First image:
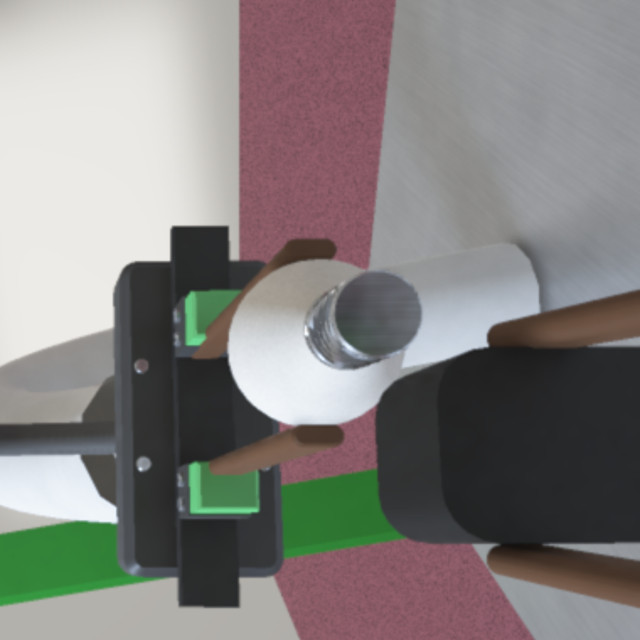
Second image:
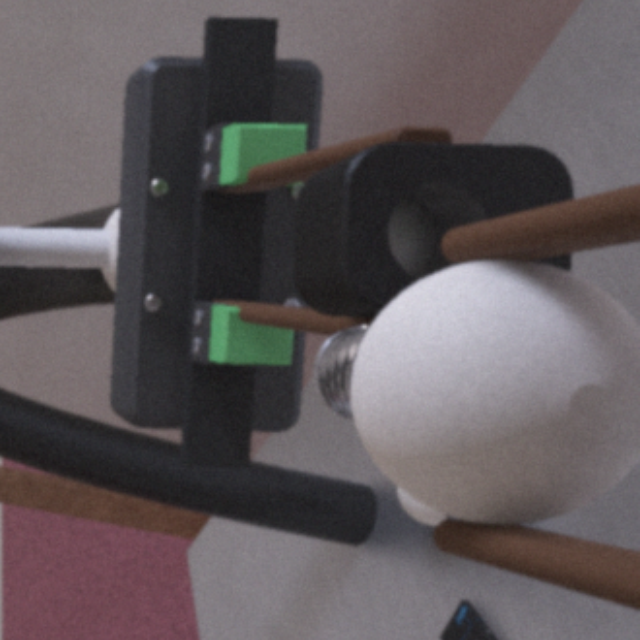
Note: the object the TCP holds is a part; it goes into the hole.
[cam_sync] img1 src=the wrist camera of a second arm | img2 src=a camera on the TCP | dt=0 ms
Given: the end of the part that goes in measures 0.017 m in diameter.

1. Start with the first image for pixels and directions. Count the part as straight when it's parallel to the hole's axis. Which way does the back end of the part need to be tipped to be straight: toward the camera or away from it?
The back end needs to be tipped toward the camera.
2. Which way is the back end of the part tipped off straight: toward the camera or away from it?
The back end is tipped away from the camera.
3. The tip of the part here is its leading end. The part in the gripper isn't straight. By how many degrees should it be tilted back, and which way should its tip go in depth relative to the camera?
5°, tip away from the camera
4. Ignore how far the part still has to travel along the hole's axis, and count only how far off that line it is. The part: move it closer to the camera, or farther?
Farther
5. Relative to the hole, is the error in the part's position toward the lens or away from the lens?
Toward the lens
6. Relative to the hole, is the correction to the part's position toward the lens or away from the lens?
Away from the lens
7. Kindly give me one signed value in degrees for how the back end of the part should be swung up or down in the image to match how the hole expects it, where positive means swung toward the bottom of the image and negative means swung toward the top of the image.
+3°
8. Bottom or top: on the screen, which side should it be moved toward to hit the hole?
bottom
